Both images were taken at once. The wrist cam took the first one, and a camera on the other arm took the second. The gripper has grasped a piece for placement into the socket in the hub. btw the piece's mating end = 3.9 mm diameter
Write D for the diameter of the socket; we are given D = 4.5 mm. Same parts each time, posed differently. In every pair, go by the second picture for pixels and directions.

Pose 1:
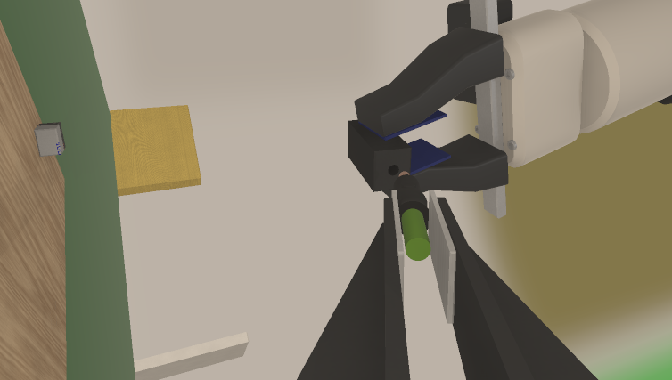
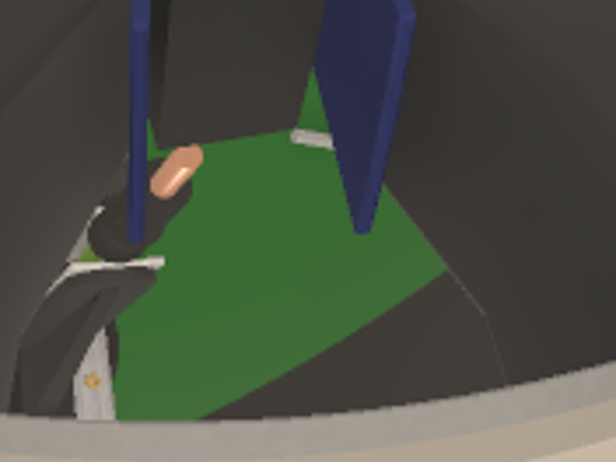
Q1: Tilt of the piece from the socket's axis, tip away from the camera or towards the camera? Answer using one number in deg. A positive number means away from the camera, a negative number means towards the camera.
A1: -14.8

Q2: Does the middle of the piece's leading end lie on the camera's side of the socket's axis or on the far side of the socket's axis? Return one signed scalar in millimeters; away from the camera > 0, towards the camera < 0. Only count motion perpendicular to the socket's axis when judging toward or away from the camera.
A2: -1

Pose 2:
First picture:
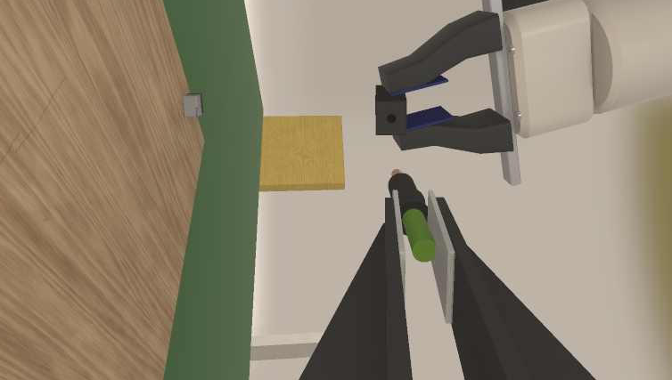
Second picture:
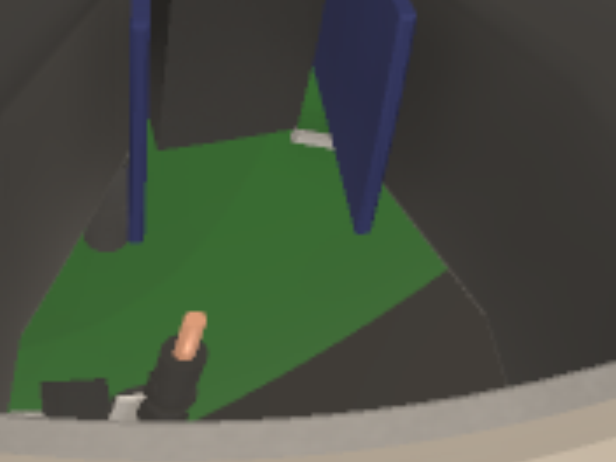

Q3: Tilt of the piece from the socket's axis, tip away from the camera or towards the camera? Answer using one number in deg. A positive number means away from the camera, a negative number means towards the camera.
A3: 5.5

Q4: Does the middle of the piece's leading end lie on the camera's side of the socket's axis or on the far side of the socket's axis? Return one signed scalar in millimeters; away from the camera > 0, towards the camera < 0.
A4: 1

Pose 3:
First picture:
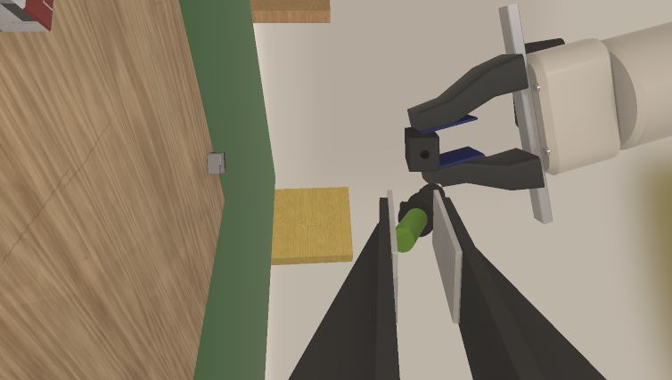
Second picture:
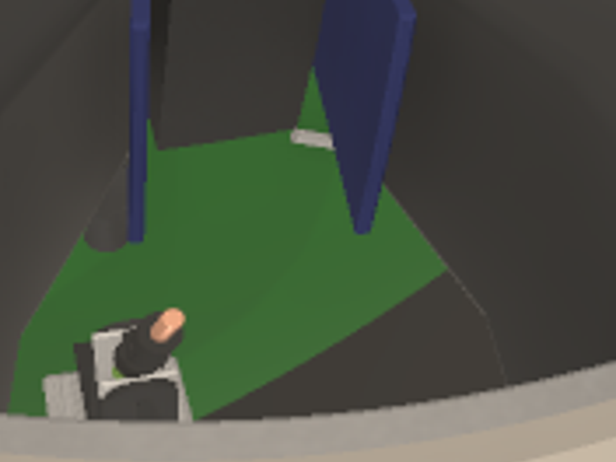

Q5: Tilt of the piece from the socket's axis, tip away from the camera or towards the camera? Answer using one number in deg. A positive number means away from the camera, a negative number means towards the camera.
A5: -12.7

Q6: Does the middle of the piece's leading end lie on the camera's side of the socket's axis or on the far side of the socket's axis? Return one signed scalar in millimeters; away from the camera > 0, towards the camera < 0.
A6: 1

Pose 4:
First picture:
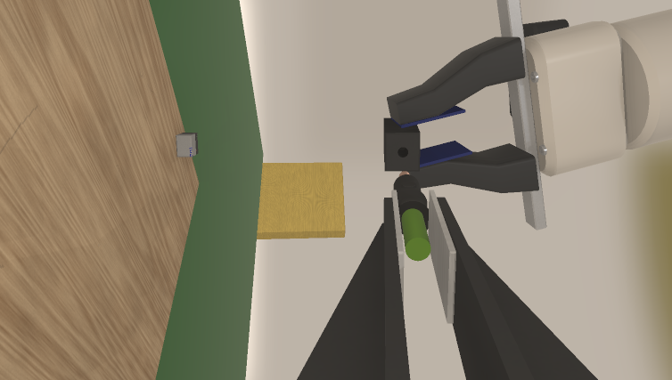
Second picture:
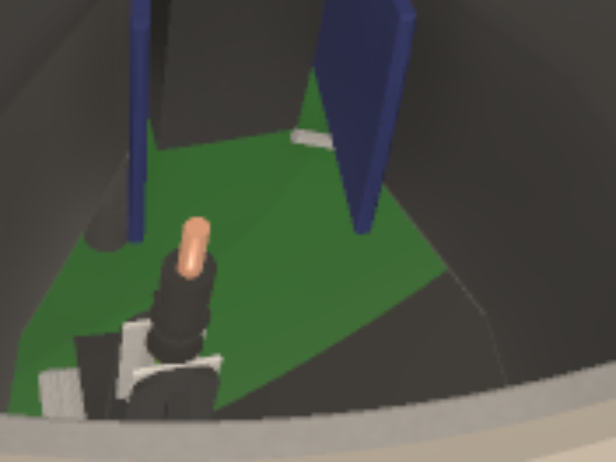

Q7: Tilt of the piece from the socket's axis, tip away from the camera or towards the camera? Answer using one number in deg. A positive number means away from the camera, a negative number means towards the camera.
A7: 0.0

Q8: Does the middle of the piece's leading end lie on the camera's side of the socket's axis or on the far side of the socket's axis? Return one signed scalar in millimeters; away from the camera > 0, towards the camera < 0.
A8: 1
